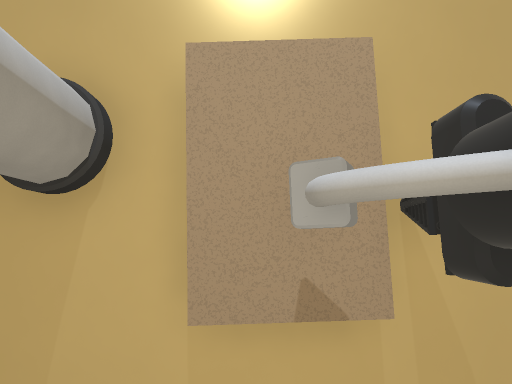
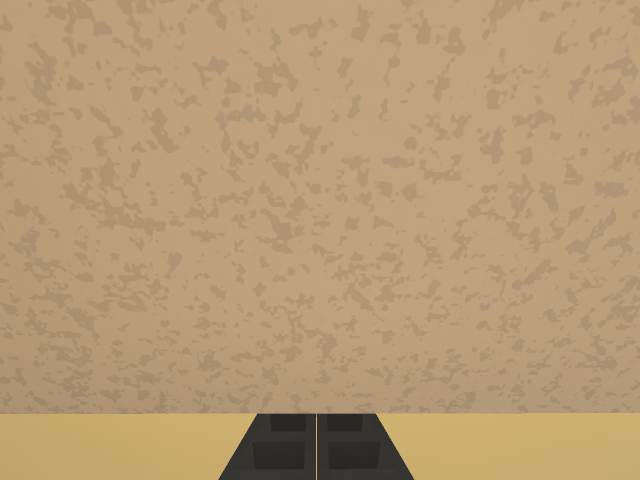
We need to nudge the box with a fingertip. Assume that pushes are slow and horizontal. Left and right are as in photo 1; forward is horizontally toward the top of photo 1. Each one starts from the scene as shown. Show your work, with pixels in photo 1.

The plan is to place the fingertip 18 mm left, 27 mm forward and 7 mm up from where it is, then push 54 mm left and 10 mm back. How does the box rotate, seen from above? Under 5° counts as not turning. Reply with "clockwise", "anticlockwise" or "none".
Center of mass: (281, 181)
Path: (384, 169) to (313, 183)
Looking along the push, its line passes 3 mm left of the center of mass.
That leaves almost no lever to turn it.
Answer: none

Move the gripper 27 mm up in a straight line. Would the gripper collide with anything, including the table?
Path of the gripper's tip: (405, 206) to (421, 202)
Height above the table: 5 mm to 32 mm
Nothing is in the way.
Answer: No.

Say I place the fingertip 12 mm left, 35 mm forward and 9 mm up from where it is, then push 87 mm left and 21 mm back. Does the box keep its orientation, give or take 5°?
Center of mass: (281, 181)
Path: (392, 158) to (278, 186)
Looking along the push, its line passes 1 mm left of the center of mass.
That leaves almost no lever to turn it.
Answer: Yes
